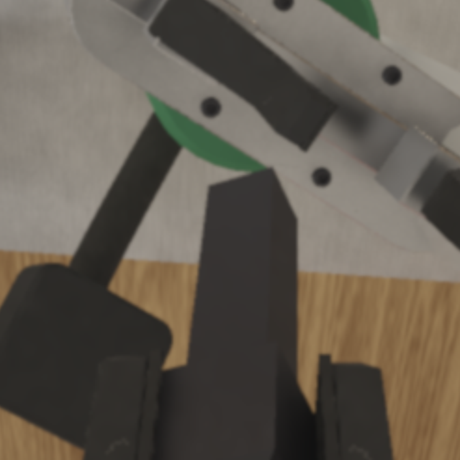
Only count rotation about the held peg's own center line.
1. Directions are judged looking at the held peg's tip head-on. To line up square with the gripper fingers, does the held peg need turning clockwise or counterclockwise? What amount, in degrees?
Counterclockwise, 23°
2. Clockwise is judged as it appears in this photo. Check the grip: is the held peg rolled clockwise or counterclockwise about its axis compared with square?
Counterclockwise
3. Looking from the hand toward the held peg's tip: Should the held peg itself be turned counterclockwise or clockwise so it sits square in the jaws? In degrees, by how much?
Clockwise, 23°
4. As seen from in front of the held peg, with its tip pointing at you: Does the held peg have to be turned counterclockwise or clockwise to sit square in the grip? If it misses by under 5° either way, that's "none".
Counterclockwise
